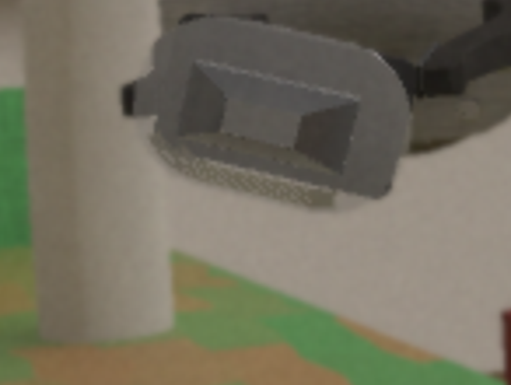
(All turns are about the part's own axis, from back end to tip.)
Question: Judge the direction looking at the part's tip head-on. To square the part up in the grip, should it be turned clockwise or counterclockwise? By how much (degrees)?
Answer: Counterclockwise, 17°
